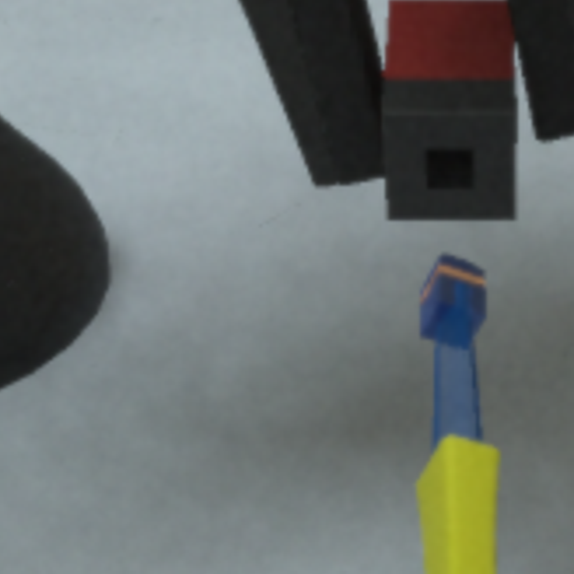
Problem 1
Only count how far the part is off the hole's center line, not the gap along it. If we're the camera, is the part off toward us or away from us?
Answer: toward us

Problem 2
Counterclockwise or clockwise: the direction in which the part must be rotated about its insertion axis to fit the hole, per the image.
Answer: counterclockwise

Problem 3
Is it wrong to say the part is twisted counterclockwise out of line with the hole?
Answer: Yes
